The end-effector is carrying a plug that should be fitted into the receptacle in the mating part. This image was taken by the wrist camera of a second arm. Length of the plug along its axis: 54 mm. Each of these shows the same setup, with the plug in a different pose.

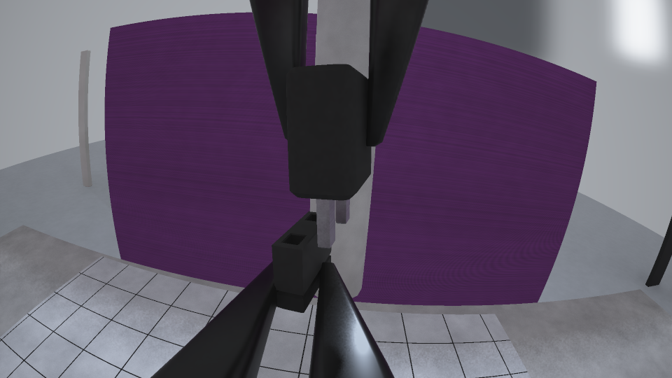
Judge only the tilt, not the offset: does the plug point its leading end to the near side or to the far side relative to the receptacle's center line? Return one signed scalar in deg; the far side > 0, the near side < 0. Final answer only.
-1
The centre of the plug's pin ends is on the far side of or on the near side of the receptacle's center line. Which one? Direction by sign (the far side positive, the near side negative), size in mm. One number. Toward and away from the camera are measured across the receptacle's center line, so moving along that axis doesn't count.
-4.8
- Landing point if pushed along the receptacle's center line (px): [335, 232]
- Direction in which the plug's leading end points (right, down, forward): [0.01, 0.97, 0.24]

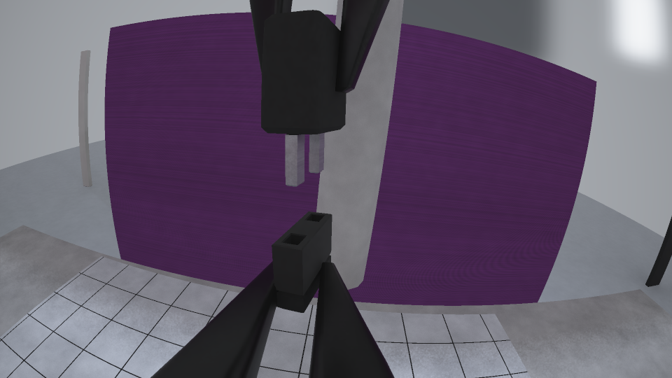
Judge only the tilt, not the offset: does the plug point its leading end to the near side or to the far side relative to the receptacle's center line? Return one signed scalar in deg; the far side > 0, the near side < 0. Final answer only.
0
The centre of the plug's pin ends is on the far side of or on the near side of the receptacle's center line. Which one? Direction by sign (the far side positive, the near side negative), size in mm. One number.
2.6
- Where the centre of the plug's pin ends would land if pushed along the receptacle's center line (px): [306, 224]
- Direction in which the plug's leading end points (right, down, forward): [-0.03, 0.97, 0.25]

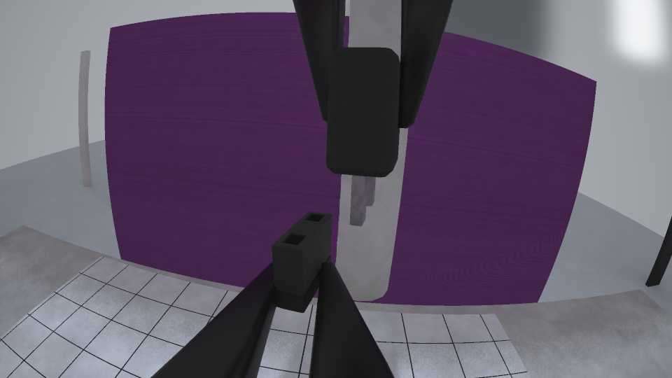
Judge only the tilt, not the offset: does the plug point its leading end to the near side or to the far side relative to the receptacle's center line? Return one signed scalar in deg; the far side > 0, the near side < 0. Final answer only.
-1
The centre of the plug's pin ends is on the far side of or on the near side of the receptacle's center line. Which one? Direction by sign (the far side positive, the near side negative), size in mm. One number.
-0.4
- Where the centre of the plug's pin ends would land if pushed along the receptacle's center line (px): [362, 229]
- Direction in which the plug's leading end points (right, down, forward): [-0.04, 0.97, 0.24]

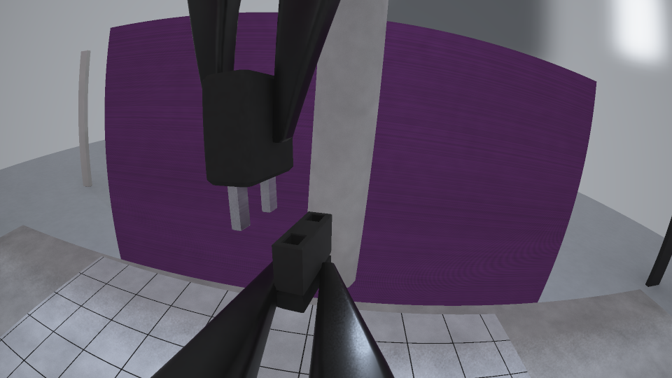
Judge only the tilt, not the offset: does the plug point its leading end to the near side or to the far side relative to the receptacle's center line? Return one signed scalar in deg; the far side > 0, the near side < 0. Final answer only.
-1
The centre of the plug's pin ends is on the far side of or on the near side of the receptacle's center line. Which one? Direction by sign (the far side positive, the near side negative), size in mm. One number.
9.5
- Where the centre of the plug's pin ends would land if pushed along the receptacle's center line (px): [256, 219]
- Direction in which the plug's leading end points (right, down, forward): [0.00, 0.97, 0.23]

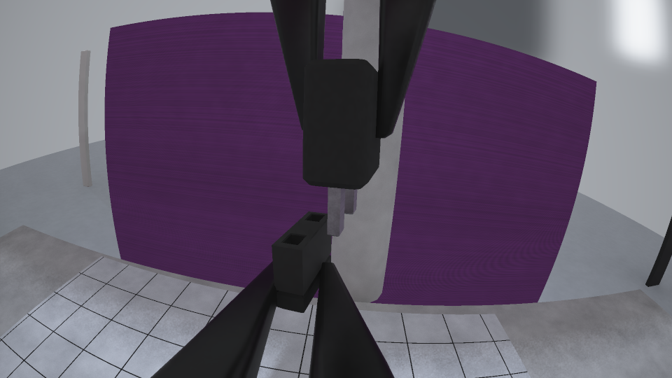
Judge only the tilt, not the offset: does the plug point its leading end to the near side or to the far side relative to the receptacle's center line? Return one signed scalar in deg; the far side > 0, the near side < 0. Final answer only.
0
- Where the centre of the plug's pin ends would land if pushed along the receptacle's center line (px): [343, 228]
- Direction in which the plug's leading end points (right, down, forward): [-0.03, 0.97, 0.25]

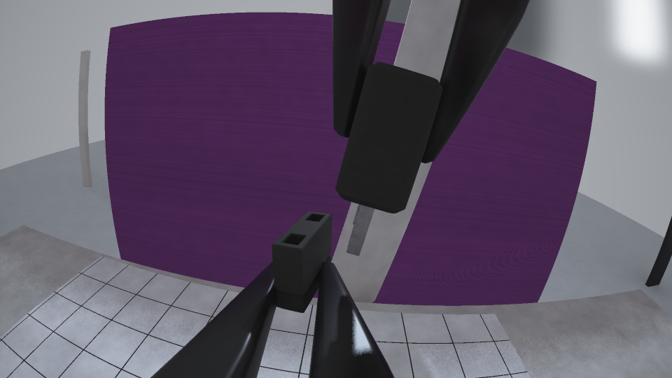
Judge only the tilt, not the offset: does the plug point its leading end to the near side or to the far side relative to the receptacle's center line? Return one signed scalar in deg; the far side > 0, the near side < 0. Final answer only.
3
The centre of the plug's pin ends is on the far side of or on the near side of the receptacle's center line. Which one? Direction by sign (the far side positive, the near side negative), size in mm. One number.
-8.4
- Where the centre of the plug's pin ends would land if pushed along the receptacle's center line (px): [355, 237]
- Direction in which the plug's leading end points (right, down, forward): [-0.25, 0.92, 0.29]

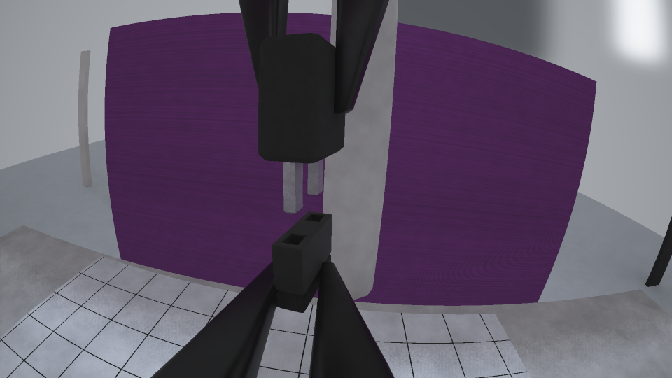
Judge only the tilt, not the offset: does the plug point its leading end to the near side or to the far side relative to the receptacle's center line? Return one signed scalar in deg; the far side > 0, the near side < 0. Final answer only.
0
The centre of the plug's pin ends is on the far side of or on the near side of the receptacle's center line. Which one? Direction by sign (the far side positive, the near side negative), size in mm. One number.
0.0
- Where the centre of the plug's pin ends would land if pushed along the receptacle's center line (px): [305, 227]
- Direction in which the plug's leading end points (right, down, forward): [-0.03, 0.97, 0.25]

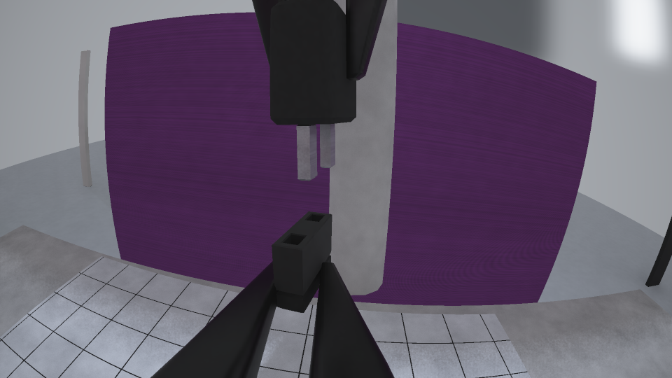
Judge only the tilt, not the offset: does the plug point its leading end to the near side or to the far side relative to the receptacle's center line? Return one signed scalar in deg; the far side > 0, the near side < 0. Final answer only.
-1
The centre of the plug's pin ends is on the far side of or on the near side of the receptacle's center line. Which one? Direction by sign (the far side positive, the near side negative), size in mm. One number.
-2.1
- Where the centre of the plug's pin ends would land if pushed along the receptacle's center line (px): [318, 229]
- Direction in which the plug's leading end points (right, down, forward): [0.00, 0.97, 0.24]
